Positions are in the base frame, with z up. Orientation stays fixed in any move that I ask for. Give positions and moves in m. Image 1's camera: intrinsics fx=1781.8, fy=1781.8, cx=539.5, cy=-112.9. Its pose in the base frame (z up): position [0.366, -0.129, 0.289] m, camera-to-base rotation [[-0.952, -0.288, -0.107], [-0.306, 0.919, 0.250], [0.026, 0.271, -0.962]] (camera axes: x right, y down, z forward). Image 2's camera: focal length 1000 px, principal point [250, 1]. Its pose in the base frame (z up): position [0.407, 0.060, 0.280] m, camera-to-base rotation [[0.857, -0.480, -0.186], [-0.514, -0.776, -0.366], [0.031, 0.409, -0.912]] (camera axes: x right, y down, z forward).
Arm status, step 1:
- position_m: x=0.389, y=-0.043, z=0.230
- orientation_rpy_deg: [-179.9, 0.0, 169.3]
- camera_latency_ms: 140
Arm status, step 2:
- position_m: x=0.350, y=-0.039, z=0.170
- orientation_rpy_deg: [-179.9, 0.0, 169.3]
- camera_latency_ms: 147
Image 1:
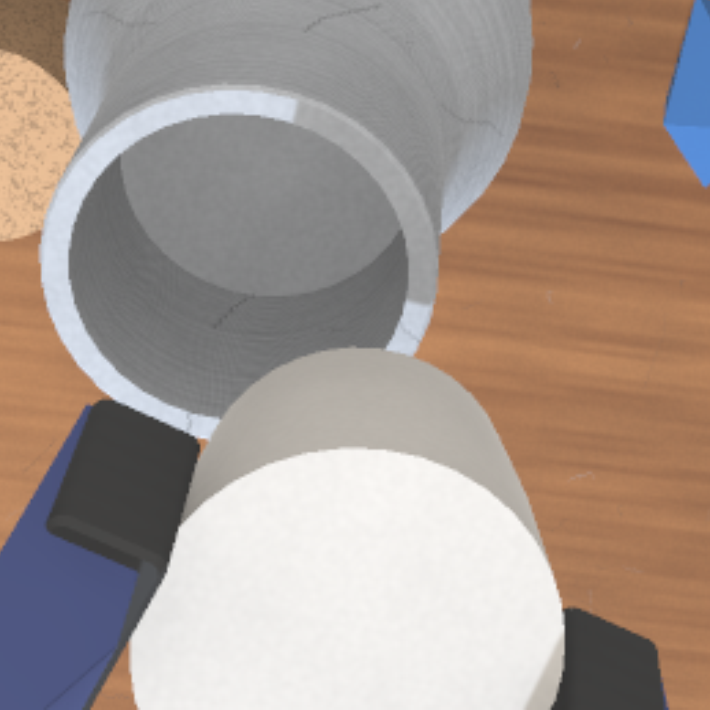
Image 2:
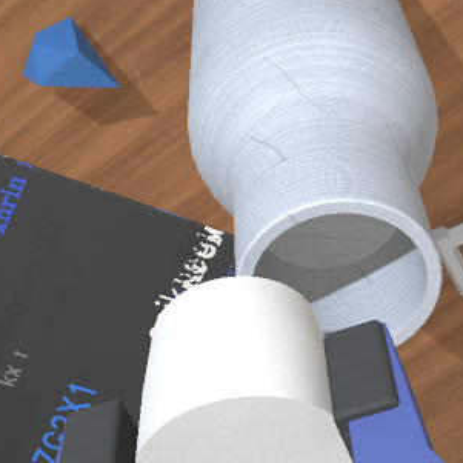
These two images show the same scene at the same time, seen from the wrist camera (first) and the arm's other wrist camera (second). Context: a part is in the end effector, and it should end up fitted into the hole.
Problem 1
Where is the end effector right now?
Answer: x=0.350, y=-0.039, z=0.170

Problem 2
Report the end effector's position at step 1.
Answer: x=0.389, y=-0.043, z=0.230

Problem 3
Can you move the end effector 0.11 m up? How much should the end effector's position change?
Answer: x=0.000, y=0.000, z=0.110
